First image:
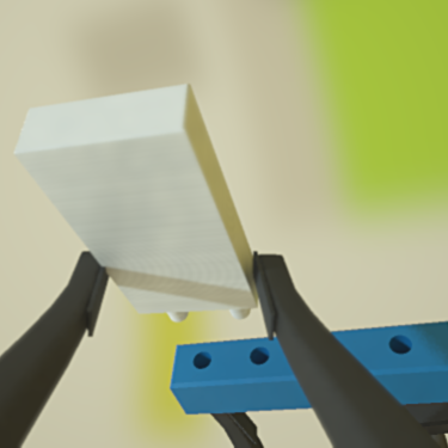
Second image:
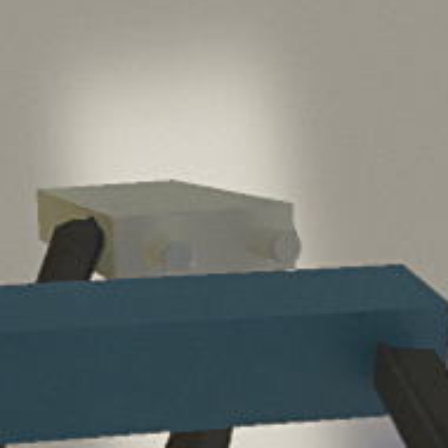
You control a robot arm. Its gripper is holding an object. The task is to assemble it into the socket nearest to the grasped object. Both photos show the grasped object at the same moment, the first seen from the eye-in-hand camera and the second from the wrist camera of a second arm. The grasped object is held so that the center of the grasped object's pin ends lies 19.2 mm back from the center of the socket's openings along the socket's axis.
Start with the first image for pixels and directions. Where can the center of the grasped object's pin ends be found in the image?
[209, 312]
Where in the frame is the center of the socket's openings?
[230, 358]
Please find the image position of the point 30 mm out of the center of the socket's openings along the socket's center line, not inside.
[198, 293]
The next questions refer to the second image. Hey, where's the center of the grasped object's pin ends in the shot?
[234, 252]
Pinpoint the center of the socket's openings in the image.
[269, 314]
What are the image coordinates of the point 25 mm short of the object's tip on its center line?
[183, 235]
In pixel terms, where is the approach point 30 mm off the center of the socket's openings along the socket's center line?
[212, 241]
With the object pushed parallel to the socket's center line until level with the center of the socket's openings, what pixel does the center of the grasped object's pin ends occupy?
[273, 300]
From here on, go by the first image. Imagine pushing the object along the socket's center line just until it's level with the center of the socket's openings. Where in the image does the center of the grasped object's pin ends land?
[229, 352]
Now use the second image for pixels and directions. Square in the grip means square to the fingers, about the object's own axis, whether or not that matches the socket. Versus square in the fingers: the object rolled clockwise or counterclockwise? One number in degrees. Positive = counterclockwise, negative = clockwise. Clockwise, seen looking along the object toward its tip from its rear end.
-4
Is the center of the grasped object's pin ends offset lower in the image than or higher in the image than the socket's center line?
Higher
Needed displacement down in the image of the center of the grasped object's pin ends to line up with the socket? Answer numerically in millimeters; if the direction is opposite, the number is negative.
+2.0
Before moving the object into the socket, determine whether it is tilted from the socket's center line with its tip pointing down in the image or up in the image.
Up
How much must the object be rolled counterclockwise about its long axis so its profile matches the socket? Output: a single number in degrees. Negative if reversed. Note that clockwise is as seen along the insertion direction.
+1
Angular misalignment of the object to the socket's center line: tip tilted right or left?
Right
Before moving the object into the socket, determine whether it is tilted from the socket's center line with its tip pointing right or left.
Right
